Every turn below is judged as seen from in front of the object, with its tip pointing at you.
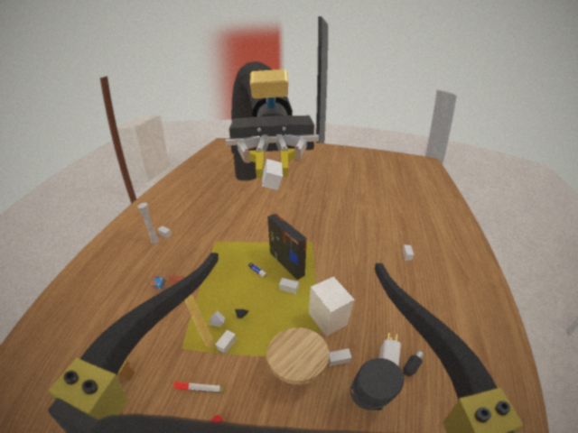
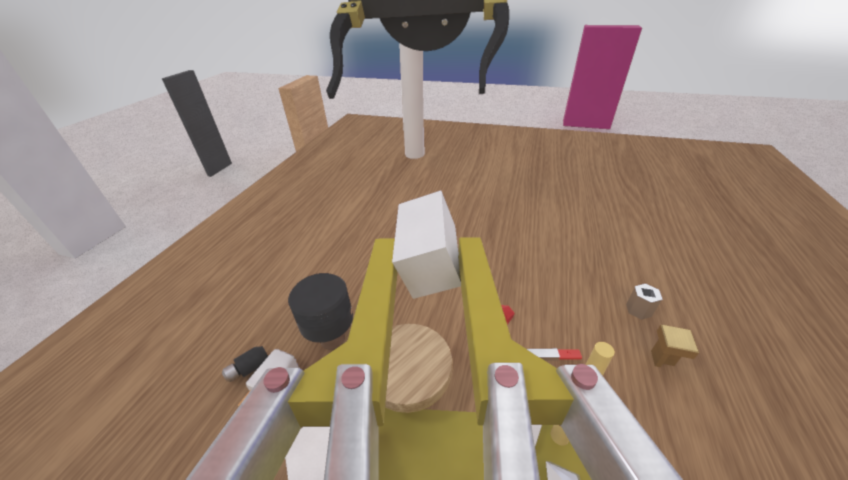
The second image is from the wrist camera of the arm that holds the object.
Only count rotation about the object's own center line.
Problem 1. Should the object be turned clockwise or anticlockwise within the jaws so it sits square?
Anticlockwise

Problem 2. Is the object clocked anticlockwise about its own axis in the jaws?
No

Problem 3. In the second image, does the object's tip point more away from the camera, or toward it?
Away
